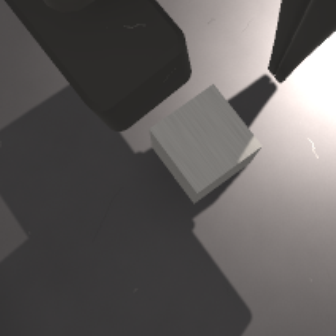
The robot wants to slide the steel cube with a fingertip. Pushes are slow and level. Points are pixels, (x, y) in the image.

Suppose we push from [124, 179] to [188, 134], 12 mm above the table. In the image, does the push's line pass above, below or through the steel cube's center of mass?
Above it

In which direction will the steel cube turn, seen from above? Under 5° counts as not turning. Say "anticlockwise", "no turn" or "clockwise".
clockwise
